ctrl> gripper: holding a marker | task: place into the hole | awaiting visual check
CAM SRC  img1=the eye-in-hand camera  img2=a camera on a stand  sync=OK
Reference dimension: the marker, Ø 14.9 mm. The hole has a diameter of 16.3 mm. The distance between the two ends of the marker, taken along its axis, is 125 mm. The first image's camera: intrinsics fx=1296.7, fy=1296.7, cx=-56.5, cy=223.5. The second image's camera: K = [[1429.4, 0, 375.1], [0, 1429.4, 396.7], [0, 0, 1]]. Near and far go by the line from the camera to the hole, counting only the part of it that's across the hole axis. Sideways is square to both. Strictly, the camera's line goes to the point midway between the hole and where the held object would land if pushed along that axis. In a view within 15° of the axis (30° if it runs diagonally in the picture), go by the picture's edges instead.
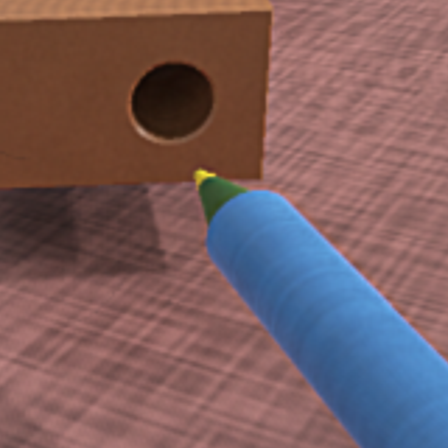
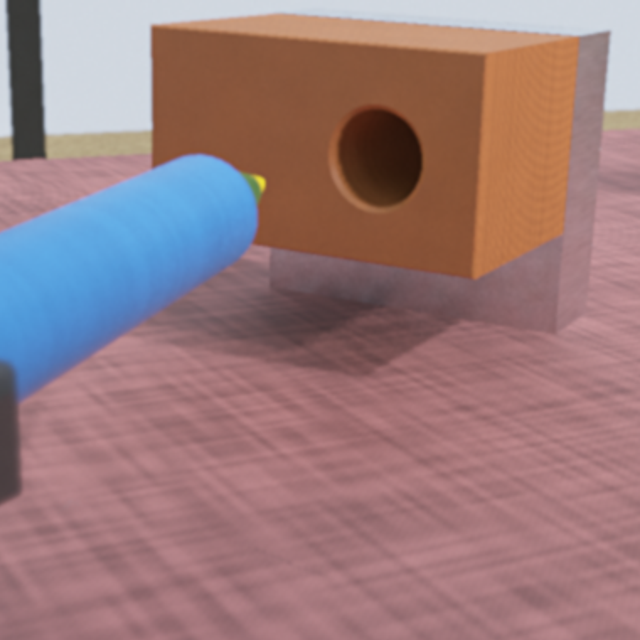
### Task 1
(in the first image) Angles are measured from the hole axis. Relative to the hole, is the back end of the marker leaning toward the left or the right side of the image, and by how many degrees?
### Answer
Toward the right side, 12 degrees
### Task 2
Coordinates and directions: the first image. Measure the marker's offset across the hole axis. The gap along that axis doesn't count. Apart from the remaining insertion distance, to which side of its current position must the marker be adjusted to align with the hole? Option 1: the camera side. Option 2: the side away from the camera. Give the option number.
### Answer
2
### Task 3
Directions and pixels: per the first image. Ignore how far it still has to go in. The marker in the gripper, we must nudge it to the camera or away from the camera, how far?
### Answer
Away from the camera, 1 mm.
